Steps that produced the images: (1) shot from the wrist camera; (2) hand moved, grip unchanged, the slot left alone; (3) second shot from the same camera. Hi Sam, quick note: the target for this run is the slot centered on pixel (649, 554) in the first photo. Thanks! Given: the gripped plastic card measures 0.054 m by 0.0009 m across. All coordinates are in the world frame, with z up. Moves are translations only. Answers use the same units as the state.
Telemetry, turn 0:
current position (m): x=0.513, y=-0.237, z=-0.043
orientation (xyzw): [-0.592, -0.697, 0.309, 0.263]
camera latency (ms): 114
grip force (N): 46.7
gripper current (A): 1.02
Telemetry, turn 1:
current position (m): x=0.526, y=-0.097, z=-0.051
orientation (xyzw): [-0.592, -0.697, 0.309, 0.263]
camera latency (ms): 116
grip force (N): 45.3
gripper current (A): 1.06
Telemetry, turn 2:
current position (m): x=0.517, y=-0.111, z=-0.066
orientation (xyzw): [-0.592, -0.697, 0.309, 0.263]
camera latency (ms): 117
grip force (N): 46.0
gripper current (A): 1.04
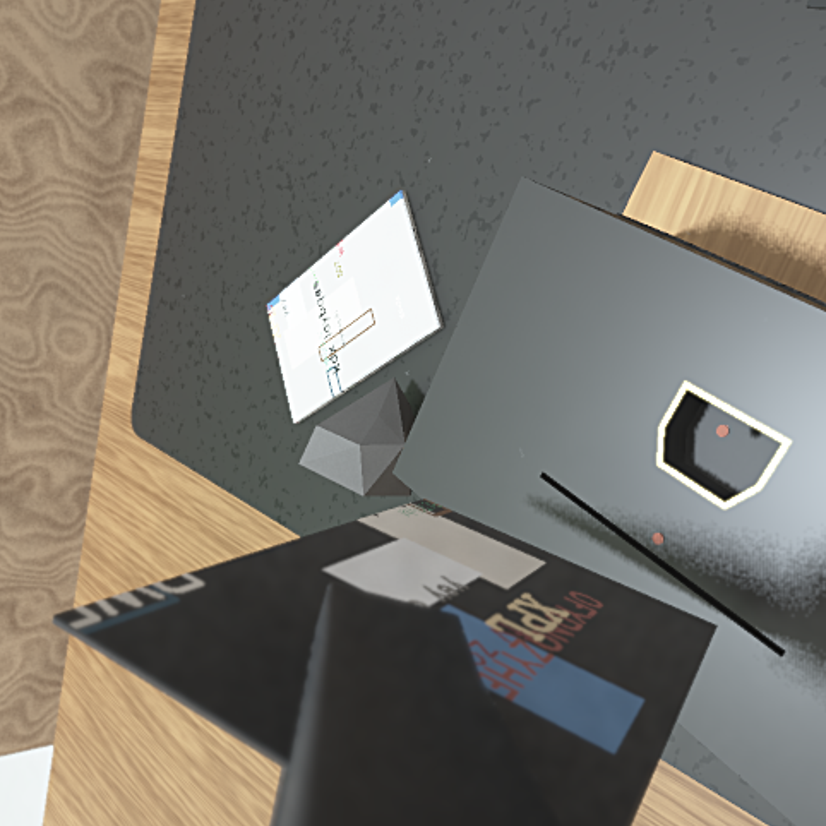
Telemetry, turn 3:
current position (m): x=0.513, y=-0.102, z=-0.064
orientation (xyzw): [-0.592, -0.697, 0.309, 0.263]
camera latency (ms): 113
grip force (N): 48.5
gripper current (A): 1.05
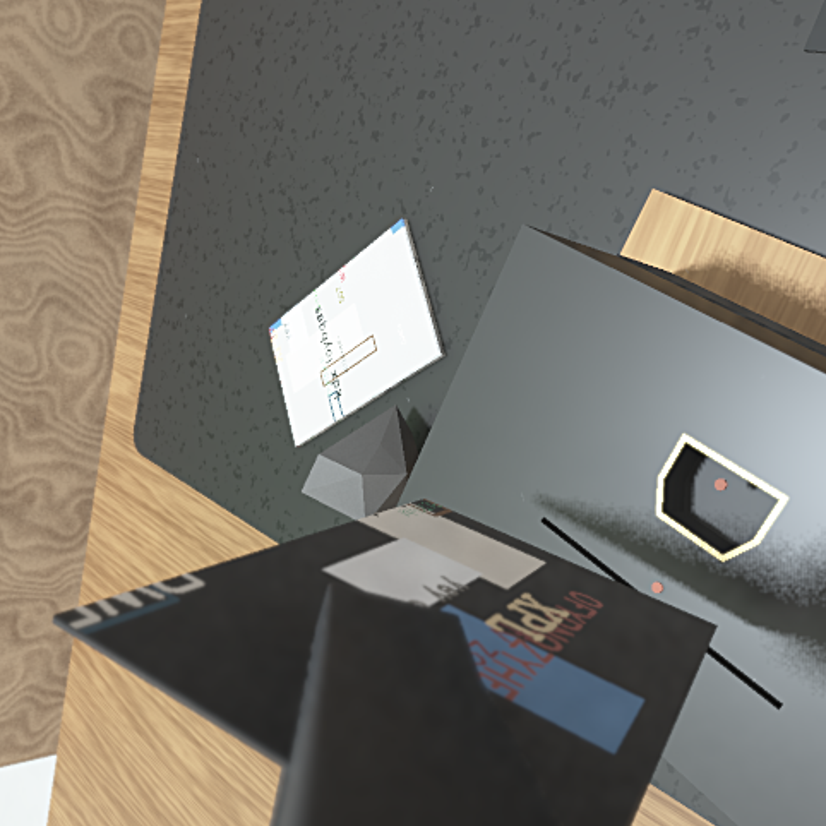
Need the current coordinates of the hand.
x=0.513, y=-0.102, z=-0.064
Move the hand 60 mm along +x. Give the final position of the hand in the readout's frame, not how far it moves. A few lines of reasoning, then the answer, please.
Now at x=0.513, y=-0.102, z=-0.064
Move by x=0.060, y=0.000, z=0.000
x: 0.513 + 0.060 = 0.573
y: -0.102 + 0.000 = -0.102
z: -0.064 + 0.000 = -0.064
Answer: x=0.573, y=-0.102, z=-0.064
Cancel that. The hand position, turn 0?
x=0.513, y=-0.237, z=-0.043
